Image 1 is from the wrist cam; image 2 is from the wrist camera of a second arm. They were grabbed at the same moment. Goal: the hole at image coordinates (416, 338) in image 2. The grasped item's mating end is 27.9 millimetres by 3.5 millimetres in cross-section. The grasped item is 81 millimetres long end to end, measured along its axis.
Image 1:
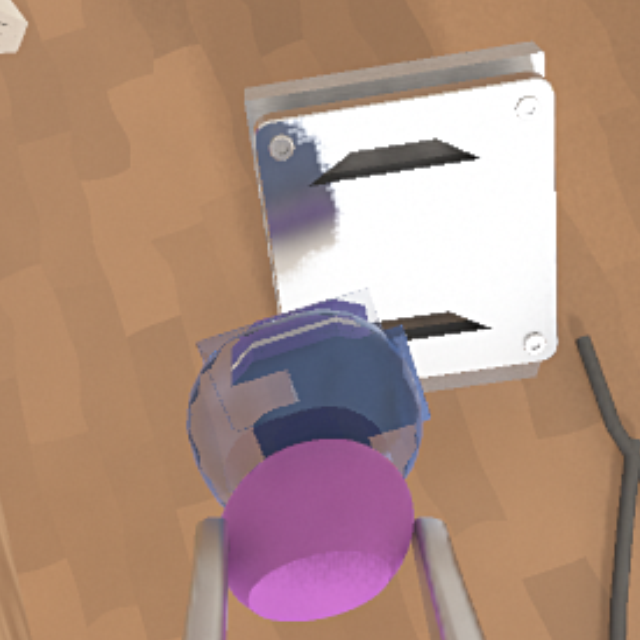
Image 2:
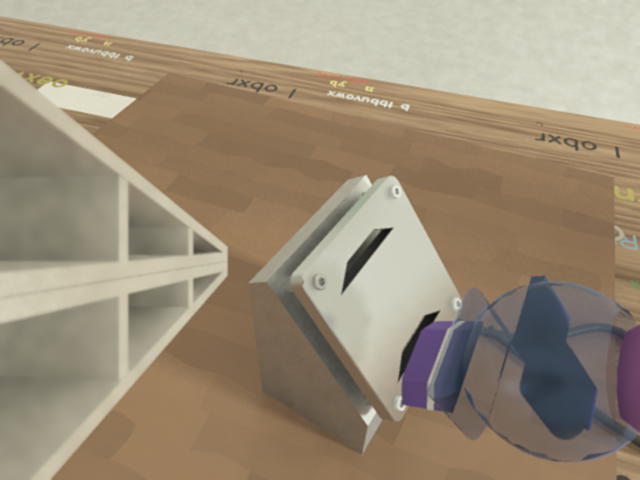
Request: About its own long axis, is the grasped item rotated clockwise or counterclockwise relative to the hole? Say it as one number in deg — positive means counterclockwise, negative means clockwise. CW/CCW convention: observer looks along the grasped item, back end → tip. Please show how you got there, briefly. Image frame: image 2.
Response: Across its tip, its midline runs from [398, 397] to [429, 320]
Matched to the hole, that would run from [394, 391] to [433, 325]
So it's rolled about 10° counterclockwise
=> 10
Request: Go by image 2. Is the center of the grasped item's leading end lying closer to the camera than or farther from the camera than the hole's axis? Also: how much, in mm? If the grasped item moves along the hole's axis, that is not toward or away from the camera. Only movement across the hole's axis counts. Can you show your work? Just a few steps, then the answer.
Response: Image 2: tip at [414, 357], hole at [416, 338]
Image 1: tip at [294, 317], hole at [410, 328]
Let g be the gap along the axis, d the offset away from image 2's camera, and s the offset downward in image 2
s ≈ 5.8 mm
In image 2 it looks -0.5 mm out along the axis: 0.8 g + 0.6 d - 0.01 s = -0.5
In image 1 it looks -21.3 mm across the axis (right is positive): 0.55 d - 0.83 s = -21.3
Solving: g = 21.9 mm, d = -30.0 mm
=> Closer, 30.0 mm
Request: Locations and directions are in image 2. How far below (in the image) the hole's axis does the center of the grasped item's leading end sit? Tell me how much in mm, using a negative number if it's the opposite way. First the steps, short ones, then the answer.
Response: Tip at [414, 357], hole at [416, 338]
Gap along the axis ≈ 21.8 mm
Pushed straight in, it lands at [359, 353]
Its miss has a component of 17.6 px down in the image
Scale that way ≈ 3.04 px/mm
Offset = 17.6 / 3.04 = 5.8 mm
=> 5.8
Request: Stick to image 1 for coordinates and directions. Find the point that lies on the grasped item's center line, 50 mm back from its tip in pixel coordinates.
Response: [307, 458]
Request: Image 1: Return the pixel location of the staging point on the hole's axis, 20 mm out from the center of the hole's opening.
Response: [423, 372]
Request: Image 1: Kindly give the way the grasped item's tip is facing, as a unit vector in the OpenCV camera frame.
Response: [0.00, -0.52, 0.85]
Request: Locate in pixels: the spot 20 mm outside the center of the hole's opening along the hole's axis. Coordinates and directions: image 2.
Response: [466, 340]
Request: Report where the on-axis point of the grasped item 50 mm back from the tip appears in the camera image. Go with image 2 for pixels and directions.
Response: [606, 371]
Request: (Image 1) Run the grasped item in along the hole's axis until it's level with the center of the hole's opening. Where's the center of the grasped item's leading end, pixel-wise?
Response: [290, 271]
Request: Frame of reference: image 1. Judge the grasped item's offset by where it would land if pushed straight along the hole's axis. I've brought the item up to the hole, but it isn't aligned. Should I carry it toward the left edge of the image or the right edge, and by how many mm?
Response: The right edge, 23.3 mm
